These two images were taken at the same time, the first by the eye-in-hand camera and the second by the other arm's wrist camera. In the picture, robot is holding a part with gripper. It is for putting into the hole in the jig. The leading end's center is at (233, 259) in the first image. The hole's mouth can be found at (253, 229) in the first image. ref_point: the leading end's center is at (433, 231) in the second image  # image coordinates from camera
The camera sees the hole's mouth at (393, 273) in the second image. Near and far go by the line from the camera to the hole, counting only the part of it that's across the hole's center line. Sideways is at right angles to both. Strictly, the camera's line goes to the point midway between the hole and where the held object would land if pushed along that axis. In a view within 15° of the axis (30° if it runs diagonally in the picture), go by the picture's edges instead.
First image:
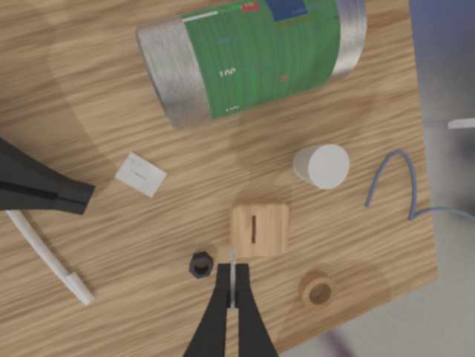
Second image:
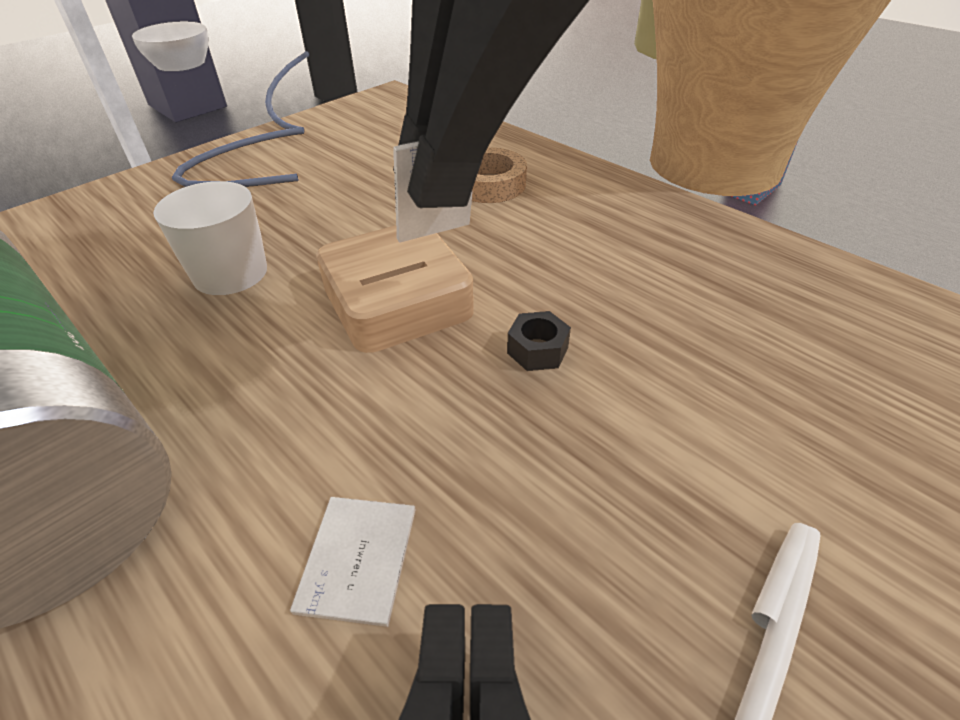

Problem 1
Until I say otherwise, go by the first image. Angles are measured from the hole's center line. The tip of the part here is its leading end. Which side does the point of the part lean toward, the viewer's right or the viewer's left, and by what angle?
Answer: The viewer's right, 10°
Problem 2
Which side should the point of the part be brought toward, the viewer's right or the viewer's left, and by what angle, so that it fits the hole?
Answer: The viewer's left, 10°
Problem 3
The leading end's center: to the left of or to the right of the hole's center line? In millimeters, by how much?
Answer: Left, 23.1 mm
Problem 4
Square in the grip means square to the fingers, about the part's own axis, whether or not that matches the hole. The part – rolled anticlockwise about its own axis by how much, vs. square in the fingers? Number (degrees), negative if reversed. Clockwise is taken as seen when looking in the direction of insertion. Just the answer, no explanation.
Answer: 0
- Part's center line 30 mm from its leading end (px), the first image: (232, 290)
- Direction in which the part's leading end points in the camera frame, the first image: [0.00, -0.19, 0.98]
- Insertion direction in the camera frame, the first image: [-0.17, -0.17, 0.97]
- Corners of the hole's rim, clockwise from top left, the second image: (359, 280), (424, 261), (427, 266), (362, 285)
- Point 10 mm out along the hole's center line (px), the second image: (390, 250)
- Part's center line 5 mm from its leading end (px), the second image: (434, 219)
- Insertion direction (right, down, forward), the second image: [0.01, 0.71, 0.70]
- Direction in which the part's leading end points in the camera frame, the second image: [-0.09, 0.60, 0.80]
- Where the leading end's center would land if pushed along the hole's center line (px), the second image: (439, 298)
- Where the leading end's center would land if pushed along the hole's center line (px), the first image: (228, 241)
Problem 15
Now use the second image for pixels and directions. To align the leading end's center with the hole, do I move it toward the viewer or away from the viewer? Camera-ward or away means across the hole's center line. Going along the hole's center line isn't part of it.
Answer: Away
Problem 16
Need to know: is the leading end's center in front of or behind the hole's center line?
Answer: In front
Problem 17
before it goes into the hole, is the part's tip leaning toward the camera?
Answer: no
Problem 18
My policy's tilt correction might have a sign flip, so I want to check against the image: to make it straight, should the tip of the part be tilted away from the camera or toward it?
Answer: The tip should be tilted toward the camera.
